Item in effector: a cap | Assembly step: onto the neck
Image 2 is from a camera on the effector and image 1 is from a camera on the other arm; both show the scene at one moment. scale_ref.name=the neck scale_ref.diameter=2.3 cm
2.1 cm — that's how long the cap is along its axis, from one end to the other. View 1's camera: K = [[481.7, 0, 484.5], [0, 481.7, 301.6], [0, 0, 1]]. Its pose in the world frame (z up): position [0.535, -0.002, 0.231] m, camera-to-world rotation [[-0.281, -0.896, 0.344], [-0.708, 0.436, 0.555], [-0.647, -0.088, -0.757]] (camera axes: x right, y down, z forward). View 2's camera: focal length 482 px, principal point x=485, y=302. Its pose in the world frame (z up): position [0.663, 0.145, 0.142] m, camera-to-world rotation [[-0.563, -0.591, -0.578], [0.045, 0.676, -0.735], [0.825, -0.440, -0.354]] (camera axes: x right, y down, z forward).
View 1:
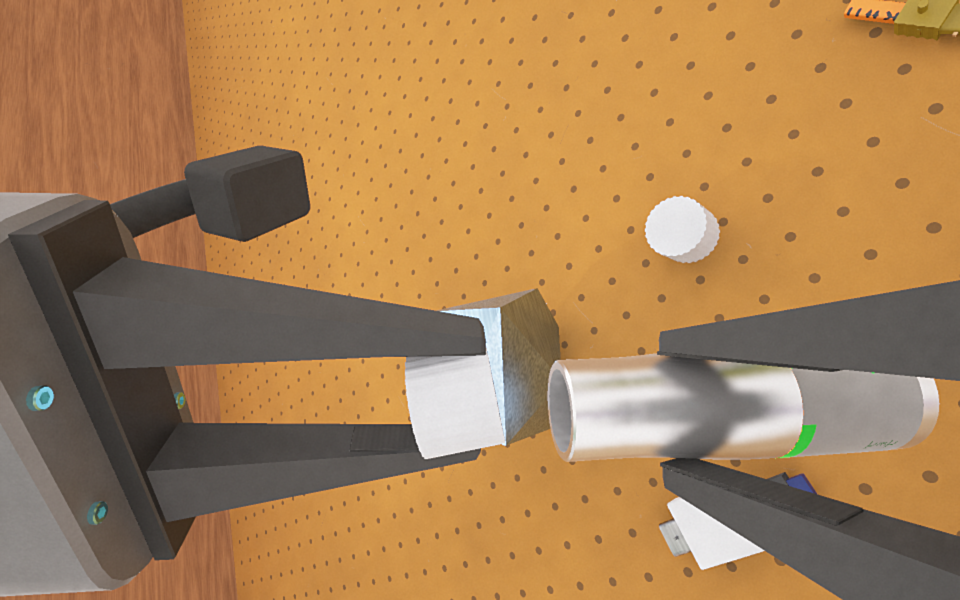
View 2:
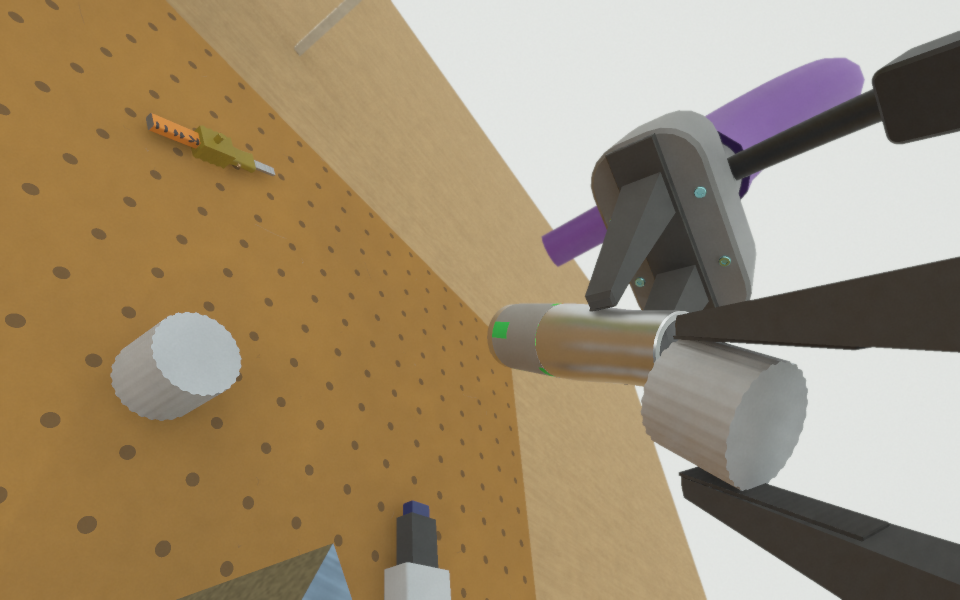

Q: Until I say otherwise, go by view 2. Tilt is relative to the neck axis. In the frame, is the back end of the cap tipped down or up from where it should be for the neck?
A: down
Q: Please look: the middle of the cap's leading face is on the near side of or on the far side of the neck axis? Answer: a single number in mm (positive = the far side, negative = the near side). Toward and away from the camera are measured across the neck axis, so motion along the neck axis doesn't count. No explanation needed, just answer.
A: -15.3
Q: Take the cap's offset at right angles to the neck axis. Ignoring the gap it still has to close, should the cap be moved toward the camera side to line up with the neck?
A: No
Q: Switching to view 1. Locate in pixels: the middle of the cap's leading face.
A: x=494, y=389
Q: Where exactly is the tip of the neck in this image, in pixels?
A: x=559, y=409
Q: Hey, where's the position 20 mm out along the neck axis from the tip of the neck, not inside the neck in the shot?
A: x=473, y=414
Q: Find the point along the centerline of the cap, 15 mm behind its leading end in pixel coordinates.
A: x=439, y=400
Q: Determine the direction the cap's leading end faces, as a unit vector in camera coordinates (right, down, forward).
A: [0.98, -0.20, 0.01]
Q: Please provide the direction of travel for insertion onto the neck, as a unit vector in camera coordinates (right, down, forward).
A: [0.99, -0.03, 0.12]
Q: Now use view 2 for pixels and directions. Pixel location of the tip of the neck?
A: x=682, y=351
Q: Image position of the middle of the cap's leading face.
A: x=682, y=391
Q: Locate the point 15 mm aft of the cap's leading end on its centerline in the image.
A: x=742, y=415
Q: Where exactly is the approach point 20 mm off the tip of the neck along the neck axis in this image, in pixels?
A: x=753, y=358
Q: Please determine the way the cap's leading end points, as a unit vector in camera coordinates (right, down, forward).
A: [-0.49, -0.19, 0.85]
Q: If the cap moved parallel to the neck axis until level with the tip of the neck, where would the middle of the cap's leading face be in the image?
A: x=641, y=383
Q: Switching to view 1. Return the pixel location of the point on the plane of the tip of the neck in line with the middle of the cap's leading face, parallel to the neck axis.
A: x=541, y=387
